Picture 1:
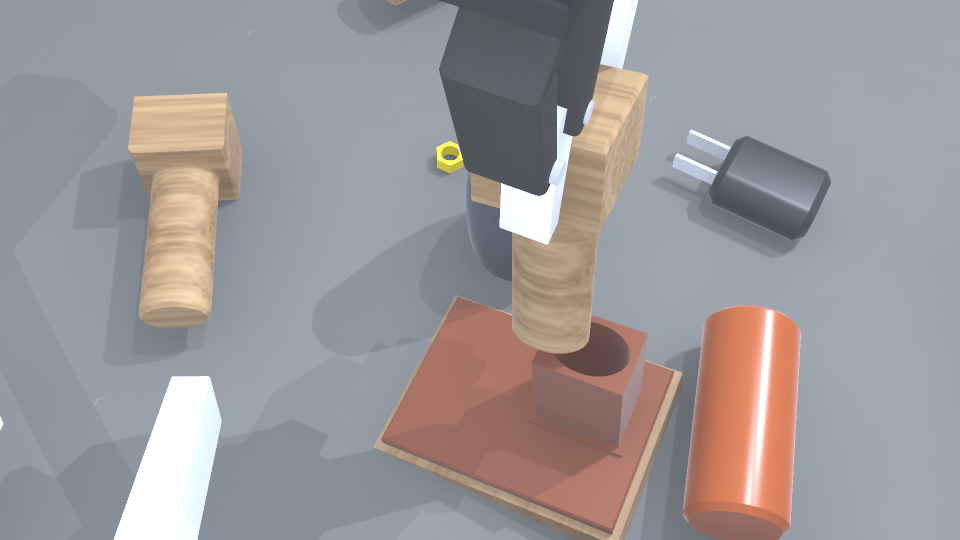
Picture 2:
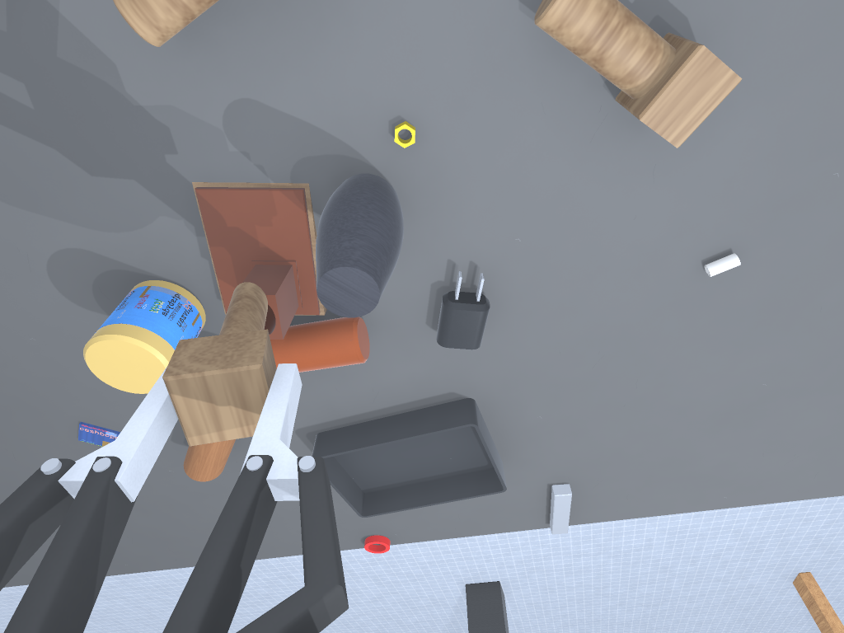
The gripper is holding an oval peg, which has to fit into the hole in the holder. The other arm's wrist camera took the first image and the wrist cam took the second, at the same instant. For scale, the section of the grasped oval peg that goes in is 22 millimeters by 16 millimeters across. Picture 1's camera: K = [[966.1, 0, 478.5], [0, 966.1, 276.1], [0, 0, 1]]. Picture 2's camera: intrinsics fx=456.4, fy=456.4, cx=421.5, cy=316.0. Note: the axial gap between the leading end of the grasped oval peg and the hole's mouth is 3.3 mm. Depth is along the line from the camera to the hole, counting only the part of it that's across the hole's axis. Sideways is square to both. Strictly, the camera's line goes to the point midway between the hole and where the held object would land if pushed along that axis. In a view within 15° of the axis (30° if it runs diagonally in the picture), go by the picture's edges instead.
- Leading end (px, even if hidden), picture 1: (550, 332)
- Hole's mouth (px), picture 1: (589, 348)
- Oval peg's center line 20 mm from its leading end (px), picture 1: (552, 281)
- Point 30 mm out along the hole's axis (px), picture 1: (591, 289)
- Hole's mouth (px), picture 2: (259, 317)
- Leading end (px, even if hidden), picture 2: (250, 301)
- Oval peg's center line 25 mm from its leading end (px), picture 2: (244, 328)
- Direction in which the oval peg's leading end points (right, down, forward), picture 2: [-0.20, -0.49, 0.85]
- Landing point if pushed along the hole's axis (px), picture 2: (252, 298)
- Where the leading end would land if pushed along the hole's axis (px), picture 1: (550, 338)
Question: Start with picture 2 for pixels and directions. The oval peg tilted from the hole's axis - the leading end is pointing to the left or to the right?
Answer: Left
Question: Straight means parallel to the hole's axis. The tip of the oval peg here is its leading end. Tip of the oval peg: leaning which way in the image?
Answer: Left
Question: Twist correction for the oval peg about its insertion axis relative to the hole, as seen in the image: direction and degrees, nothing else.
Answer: clockwise 2°
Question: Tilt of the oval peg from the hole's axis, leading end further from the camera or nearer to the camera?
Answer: Further
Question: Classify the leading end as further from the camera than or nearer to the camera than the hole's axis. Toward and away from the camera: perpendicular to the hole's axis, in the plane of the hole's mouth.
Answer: Nearer
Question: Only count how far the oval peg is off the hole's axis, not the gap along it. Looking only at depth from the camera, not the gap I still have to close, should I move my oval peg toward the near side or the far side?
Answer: Toward the far side.
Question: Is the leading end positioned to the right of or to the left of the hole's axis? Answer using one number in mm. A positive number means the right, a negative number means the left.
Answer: -7.4
